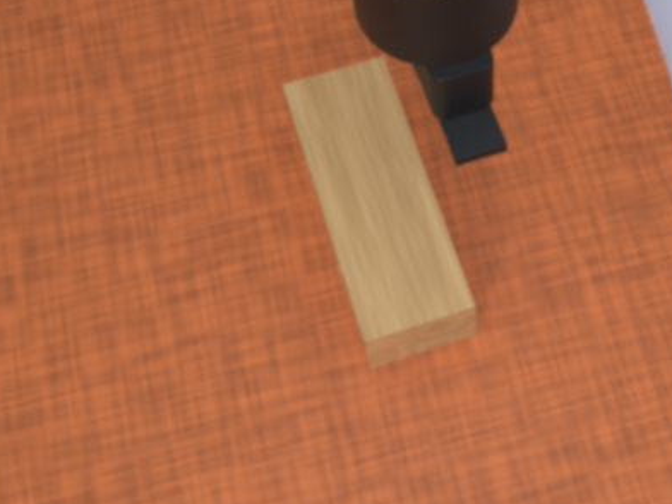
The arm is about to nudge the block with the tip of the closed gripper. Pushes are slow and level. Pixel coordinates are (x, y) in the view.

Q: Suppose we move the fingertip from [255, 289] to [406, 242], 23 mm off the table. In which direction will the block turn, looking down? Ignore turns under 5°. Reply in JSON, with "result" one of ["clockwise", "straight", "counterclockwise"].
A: {"result": "counterclockwise"}
